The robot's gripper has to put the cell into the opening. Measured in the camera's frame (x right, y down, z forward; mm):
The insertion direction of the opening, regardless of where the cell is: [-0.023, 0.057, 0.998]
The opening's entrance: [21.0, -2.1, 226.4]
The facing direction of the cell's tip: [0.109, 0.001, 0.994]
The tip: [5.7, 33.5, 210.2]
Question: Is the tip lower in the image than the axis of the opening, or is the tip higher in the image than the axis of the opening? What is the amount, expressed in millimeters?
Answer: lower, 36.4 mm

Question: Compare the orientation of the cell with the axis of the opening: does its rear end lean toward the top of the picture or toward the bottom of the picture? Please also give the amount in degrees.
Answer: down, 3 degrees

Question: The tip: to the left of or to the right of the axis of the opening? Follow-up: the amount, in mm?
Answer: left, 15.6 mm

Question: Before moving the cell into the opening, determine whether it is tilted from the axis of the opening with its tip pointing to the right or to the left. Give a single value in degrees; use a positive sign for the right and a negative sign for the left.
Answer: 8
